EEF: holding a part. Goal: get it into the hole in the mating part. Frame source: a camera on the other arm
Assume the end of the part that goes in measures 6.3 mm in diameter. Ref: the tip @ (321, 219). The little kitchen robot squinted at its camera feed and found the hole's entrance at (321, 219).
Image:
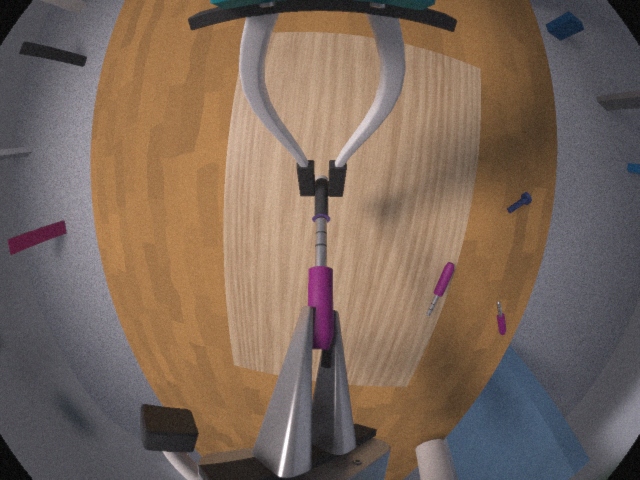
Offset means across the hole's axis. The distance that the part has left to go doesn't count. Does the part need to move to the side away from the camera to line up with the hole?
Yes
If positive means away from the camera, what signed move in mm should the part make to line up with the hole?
+16.6 mm
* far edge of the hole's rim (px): (321, 221)
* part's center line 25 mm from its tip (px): (320, 260)
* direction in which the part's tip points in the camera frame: [0.01, -0.90, 0.43]
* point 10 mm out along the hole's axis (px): (321, 232)
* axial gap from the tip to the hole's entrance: 9.9 mm
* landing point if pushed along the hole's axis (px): (321, 204)
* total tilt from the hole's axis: 0°
